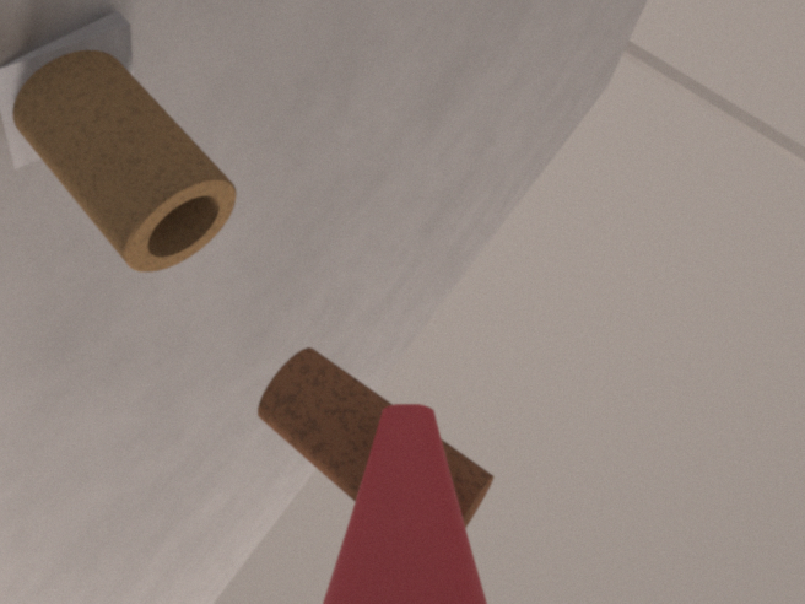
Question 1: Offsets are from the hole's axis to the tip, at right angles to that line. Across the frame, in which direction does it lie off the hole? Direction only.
left
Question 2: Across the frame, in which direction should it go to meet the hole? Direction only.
right
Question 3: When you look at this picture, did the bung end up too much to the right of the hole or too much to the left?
left
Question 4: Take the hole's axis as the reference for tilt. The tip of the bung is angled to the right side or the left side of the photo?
It is angled to the left side.
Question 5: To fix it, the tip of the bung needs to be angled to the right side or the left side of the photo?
It needs to be angled to the right side.
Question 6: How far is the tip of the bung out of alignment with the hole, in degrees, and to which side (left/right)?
10 degrees, left
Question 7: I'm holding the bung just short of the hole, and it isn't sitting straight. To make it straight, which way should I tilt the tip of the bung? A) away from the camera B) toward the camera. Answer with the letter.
B
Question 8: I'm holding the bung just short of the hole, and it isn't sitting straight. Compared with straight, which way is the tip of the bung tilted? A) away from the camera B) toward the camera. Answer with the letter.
A
